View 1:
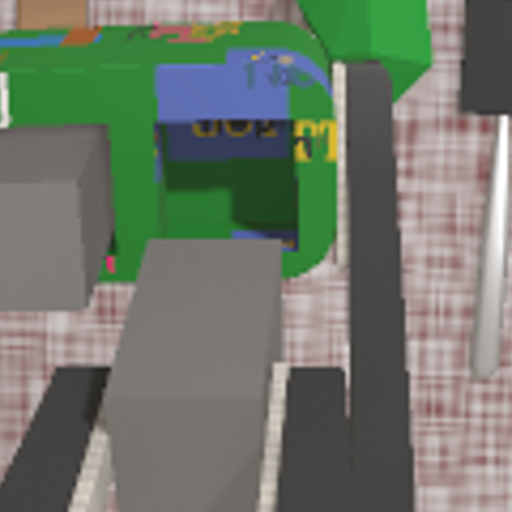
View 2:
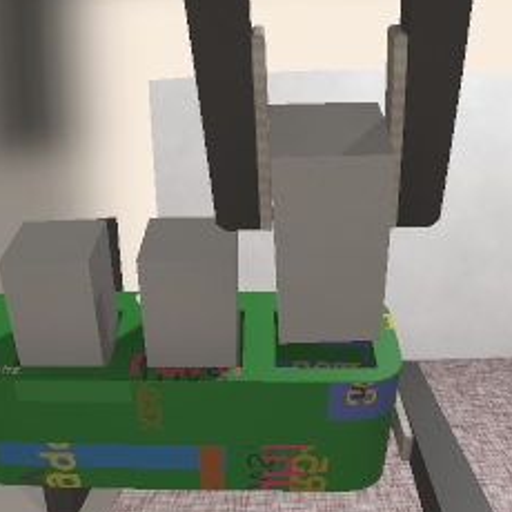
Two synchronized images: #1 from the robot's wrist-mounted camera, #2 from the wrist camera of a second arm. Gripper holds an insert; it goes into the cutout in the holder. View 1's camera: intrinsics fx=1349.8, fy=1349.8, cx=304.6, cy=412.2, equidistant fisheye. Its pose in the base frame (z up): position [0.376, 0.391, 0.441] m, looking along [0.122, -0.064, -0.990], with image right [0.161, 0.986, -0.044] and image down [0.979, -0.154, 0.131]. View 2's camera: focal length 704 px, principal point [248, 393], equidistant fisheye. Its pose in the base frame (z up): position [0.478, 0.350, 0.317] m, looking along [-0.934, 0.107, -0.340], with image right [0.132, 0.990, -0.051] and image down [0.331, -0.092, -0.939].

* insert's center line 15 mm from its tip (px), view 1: [203, 372]
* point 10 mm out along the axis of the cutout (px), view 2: [327, 286]
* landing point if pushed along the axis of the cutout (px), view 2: [321, 369]
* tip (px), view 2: [326, 307]
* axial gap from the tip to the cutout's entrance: 11.5 mm
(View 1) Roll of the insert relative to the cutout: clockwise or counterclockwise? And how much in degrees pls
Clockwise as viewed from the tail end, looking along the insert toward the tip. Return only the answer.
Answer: 0°
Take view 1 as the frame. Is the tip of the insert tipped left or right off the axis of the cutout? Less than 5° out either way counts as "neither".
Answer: neither
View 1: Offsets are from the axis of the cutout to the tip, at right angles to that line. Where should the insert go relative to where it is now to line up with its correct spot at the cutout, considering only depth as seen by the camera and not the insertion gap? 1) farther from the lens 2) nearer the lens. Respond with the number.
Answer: 2
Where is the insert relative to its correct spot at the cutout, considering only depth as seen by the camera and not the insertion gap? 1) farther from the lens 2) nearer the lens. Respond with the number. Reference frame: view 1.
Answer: 1
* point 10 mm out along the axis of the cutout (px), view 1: [223, 216]
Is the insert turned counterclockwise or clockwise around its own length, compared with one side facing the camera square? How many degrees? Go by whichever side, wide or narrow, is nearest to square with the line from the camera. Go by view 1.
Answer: 12° counterclockwise
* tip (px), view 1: [217, 294]
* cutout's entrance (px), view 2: [323, 338]
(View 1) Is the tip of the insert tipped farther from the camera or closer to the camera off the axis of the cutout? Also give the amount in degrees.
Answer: 9° closer
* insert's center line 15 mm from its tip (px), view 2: [327, 223]
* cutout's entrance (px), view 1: [227, 187]
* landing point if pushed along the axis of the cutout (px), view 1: [222, 257]
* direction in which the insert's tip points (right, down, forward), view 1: [0.04, -0.59, 0.81]
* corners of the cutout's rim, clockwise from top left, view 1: [153, 121], [296, 118], [298, 252], [160, 254]
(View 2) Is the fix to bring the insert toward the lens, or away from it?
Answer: Away from the lens, 8.6 mm.
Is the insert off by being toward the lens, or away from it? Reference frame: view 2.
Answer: Toward the lens, 8.6 mm.
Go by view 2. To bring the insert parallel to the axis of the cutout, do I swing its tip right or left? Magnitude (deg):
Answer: 2° left
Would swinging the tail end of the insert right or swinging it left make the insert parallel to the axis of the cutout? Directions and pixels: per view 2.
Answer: right
